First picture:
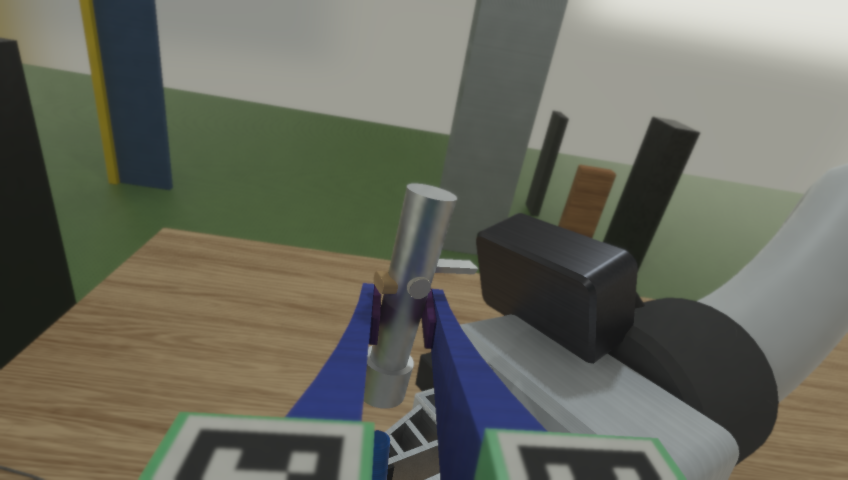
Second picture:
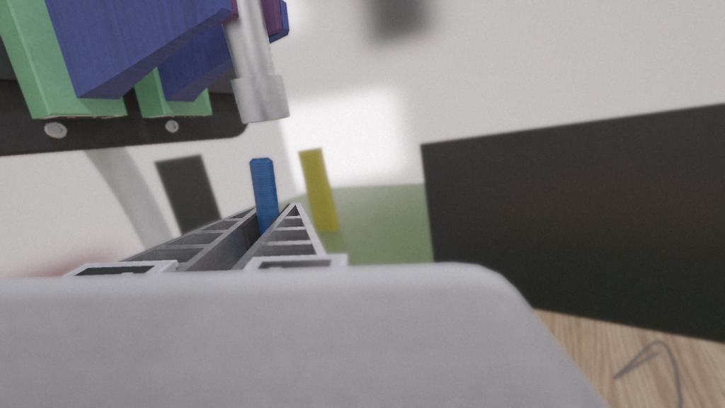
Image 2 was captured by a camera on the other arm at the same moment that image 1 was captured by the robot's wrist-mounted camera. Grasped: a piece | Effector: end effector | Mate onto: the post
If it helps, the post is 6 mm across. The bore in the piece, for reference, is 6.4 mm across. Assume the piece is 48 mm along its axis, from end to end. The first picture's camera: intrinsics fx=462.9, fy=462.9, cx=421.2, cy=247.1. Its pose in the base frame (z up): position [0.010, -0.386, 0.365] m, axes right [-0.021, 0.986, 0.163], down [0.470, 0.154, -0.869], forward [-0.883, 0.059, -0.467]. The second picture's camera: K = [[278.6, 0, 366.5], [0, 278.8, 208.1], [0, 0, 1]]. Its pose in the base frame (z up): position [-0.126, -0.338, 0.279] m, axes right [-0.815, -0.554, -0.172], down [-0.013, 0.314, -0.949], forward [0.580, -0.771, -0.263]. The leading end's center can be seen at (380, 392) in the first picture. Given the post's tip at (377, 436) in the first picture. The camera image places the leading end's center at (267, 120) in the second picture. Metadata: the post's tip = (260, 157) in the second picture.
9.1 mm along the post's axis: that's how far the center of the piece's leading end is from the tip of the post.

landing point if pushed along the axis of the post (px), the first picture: (377, 423)
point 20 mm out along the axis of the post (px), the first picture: (383, 363)
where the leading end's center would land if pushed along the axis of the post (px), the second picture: (272, 158)
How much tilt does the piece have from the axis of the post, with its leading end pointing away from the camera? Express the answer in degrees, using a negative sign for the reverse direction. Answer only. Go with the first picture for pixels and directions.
0
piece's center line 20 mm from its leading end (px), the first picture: (399, 317)
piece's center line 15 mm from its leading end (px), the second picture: (250, 49)
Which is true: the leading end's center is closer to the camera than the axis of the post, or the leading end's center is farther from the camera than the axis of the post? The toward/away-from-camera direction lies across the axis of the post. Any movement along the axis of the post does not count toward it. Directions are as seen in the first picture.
farther
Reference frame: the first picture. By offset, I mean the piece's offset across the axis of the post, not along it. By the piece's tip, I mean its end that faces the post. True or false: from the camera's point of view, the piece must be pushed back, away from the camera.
False
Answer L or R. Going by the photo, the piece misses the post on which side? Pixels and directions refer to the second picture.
R
